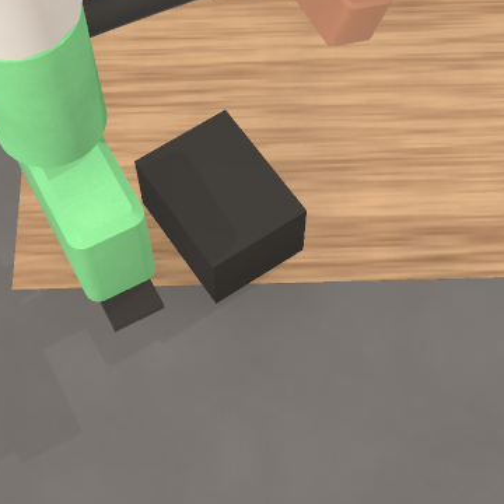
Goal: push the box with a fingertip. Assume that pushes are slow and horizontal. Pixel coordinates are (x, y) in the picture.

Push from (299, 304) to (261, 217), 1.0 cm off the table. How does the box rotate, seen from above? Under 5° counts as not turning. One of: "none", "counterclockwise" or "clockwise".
counterclockwise
